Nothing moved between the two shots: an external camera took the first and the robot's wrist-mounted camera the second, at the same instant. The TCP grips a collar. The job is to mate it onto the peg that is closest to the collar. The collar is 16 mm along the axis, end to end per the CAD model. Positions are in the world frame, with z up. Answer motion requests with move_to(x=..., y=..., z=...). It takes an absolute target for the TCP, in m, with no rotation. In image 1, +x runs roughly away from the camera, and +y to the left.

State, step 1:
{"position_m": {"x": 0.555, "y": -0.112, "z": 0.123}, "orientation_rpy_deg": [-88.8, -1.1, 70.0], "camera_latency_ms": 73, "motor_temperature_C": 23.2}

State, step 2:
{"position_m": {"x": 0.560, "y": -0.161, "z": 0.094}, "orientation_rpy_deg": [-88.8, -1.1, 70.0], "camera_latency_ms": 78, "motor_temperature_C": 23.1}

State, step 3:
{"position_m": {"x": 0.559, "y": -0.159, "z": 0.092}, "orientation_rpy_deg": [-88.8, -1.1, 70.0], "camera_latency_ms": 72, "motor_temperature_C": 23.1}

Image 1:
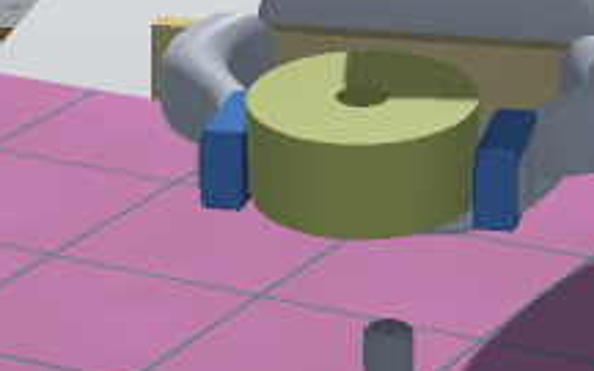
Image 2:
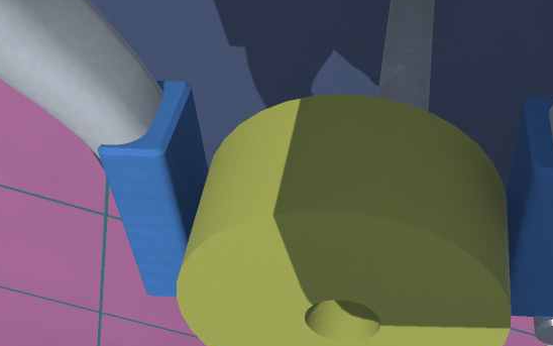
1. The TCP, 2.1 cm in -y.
move_to(x=0.559, y=-0.180, z=0.092)
